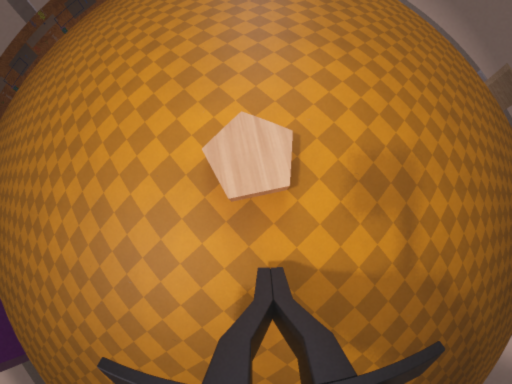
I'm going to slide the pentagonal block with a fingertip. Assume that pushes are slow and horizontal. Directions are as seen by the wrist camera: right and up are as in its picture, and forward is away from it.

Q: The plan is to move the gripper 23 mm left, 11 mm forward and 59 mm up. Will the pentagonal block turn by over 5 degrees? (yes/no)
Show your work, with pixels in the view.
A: The push goes from (270, 278) to (232, 181).
In the view, it goes mostly up.
The center of mass is at (250, 156).
The push's line passes left of the center of mass.
Pushing up, left of the center of mass, turns it clockwise.
Answer: yes

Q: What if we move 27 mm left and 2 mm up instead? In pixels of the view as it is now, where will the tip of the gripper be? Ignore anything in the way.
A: (225, 274)
